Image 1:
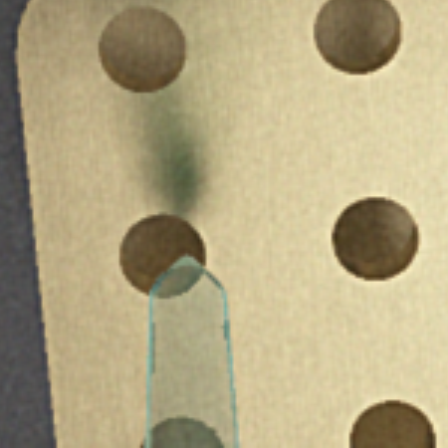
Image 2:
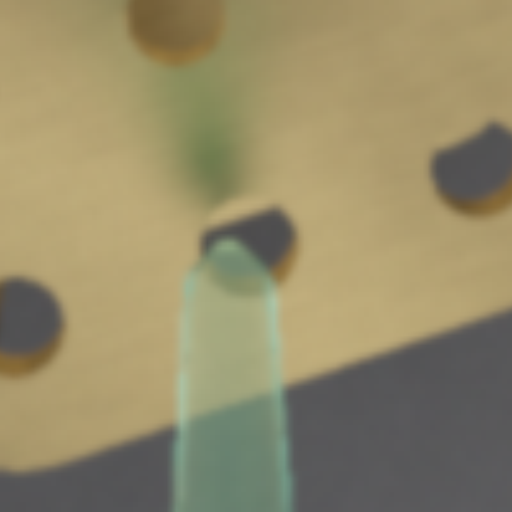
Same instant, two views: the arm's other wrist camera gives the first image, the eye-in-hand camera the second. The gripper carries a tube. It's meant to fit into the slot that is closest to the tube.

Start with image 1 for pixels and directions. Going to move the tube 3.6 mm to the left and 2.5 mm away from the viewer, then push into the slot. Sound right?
No. Swing the tube's back end 3.4° away from the viewer, pivoting on its tip. Then make that move, and guide it straight in.
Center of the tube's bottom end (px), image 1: (186, 265)
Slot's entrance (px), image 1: (162, 256)
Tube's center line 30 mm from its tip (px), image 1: (191, 400)
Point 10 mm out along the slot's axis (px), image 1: (162, 298)
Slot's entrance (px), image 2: (249, 247)
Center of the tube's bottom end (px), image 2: (228, 250)
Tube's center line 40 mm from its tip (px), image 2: (232, 467)
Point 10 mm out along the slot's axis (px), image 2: (255, 289)
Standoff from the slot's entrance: 6.1 mm
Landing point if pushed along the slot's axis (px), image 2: (225, 225)
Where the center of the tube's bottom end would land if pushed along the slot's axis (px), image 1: (186, 240)
